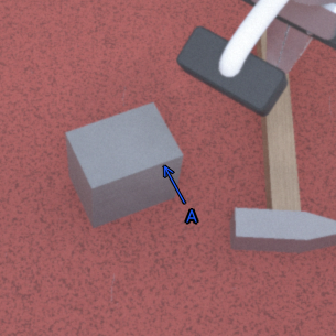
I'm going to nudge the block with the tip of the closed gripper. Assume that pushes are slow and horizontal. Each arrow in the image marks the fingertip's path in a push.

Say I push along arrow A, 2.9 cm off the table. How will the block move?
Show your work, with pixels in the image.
The push goes from [184, 202] to [164, 166].
In the image, it goes mostly up.
The center of mass is at [122, 166]. Projected to the push's height, it's at [122, 171].
The push's line passes right of the center of mass.
Pushing up, right of the center of mass, turns it counterclockwise.
Answer: It slides, and turns counterclockwise by about 30° (seen from above).
